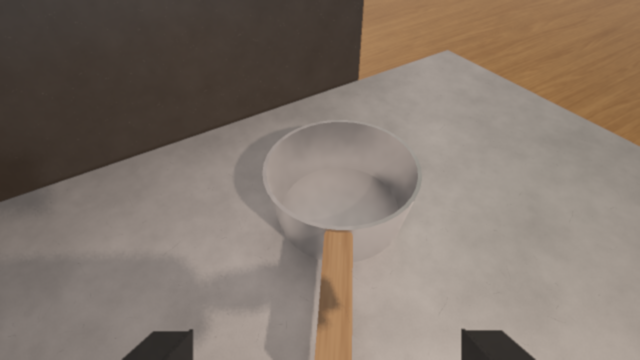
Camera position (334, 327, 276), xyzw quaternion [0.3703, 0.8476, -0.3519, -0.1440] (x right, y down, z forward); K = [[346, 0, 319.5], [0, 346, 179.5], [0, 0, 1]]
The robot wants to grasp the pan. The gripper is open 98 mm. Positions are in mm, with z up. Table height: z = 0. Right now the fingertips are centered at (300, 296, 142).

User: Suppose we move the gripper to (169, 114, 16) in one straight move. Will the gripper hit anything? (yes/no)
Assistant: yes

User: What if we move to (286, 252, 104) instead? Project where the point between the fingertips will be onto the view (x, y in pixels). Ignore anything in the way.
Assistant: (283, 292)

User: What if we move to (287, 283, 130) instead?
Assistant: (325, 310)
